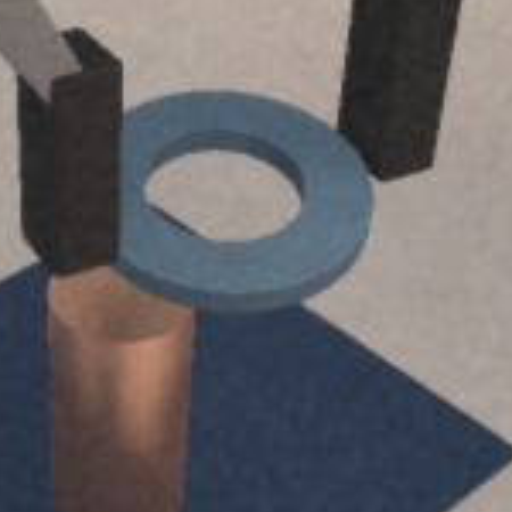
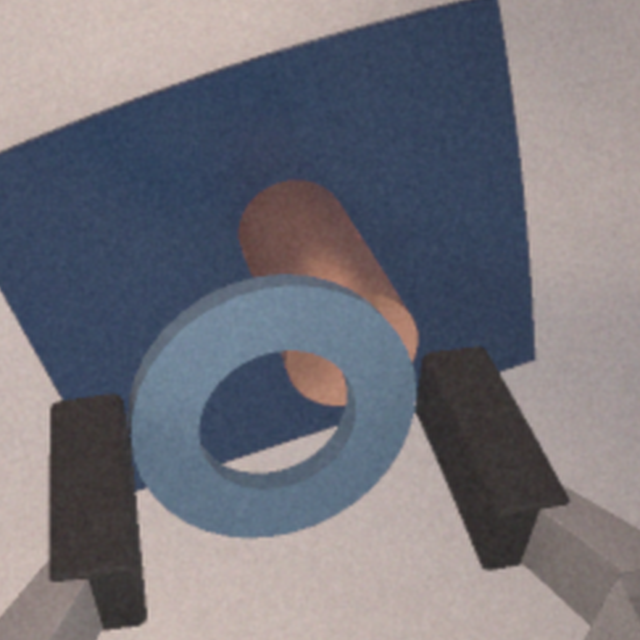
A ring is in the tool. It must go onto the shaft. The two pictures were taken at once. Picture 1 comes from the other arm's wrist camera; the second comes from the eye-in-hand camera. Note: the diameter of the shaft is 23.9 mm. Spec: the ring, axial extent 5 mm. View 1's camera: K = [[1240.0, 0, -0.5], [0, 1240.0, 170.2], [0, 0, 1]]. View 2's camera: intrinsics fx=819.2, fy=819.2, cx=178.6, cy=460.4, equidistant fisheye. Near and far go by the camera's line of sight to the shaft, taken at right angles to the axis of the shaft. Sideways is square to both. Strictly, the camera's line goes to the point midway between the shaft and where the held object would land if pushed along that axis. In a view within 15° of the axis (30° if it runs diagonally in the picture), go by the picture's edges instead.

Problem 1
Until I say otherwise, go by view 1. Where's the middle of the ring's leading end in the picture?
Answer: [221, 204]

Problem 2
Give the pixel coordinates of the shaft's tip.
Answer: [121, 292]

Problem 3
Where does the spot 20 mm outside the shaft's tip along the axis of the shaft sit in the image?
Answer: [123, 191]

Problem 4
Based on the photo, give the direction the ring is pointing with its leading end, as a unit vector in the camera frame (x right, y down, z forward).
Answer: [0.04, 0.73, 0.68]

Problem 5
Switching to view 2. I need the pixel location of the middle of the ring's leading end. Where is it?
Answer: [271, 407]

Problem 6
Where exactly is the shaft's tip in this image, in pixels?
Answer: [353, 352]

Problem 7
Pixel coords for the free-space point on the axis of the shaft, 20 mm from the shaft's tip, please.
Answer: [388, 427]

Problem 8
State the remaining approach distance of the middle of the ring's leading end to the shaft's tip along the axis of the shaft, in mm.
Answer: 12.7 mm

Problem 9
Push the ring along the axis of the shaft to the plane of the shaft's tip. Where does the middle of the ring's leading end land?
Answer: [256, 360]

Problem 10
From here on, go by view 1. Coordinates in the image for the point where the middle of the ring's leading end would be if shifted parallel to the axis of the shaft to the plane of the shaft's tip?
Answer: [216, 266]

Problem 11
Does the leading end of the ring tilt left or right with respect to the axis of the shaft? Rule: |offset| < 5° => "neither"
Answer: neither

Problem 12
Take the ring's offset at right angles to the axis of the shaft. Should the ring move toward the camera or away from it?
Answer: toward

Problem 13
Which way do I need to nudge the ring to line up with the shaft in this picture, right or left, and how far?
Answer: Left, 15.1 mm

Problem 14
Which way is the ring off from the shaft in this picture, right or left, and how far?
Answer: Right, 15.1 mm

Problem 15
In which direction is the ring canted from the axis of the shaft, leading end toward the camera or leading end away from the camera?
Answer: away
